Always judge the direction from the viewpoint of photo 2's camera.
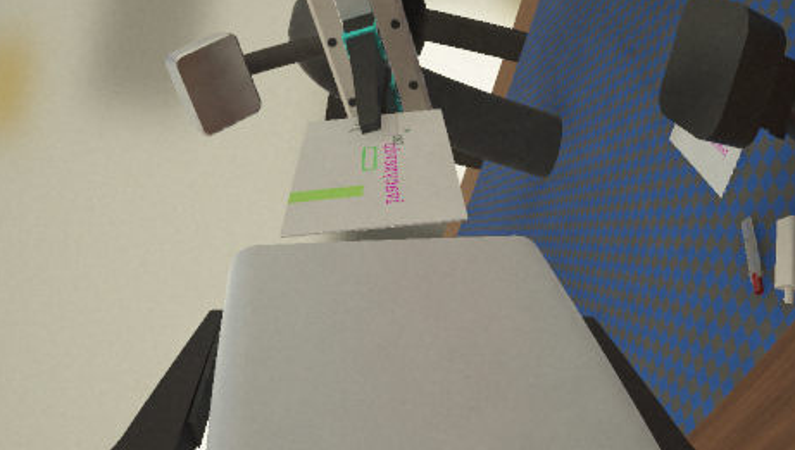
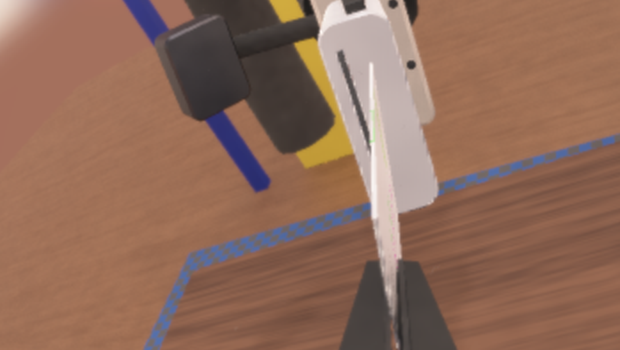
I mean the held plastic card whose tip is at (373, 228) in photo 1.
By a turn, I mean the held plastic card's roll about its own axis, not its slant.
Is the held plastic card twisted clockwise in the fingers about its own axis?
no
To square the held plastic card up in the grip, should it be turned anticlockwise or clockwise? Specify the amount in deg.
clockwise, 11°
